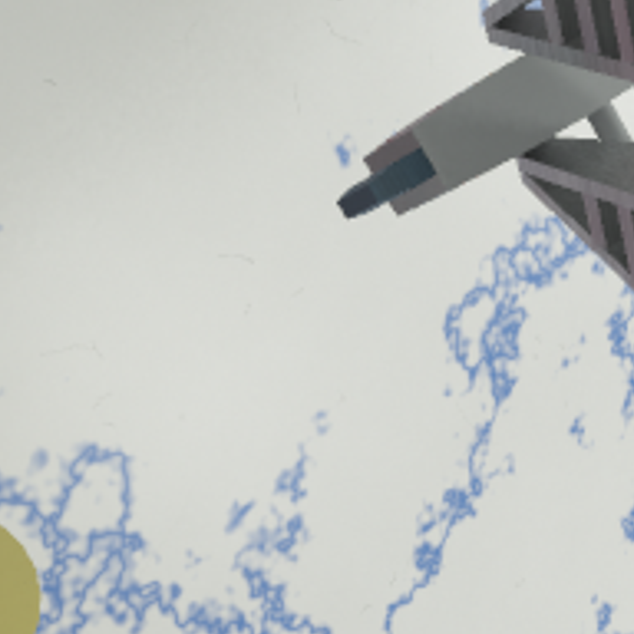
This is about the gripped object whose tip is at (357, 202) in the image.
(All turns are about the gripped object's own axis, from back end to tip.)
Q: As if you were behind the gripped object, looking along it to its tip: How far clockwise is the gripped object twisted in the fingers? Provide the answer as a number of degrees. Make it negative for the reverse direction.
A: 26
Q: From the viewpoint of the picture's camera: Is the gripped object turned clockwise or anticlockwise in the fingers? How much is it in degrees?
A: anticlockwise, 26°
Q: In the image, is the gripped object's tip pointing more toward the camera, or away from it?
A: toward
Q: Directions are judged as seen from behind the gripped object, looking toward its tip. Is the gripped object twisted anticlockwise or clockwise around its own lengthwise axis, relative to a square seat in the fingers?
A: clockwise
